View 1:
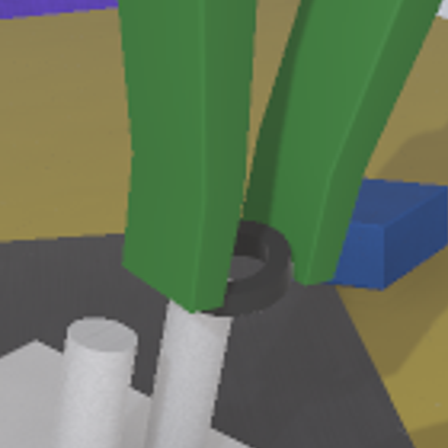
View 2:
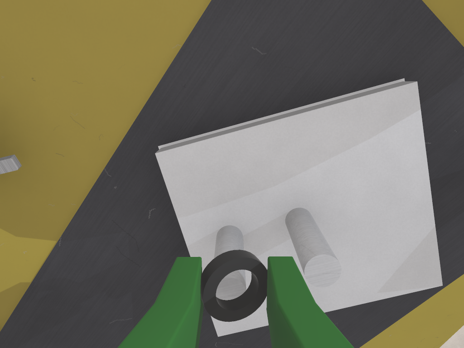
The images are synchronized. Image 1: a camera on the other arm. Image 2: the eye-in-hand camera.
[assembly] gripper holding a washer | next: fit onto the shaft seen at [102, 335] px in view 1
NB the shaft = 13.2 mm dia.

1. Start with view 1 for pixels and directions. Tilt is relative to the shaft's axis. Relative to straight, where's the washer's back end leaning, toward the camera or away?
It's leaning toward the camera.
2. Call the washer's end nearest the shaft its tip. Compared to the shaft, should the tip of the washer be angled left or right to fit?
Left.
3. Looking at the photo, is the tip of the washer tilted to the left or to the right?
To the right.
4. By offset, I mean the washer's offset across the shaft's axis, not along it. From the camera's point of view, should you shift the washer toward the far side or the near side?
The near side
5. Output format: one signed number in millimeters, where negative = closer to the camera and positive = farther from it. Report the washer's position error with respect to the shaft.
22.9
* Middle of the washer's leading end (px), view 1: x=234, y=279
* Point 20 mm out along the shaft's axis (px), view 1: x=118, y=238
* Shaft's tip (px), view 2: x=322, y=271
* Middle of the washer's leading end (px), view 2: x=231, y=280
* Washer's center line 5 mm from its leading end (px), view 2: x=236, y=289
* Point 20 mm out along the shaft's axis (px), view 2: x=340, y=307
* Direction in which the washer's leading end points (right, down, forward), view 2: [-0.35, -0.25, 0.90]
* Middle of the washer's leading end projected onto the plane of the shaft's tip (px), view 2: x=231, y=272
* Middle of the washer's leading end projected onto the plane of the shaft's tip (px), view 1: x=229, y=303
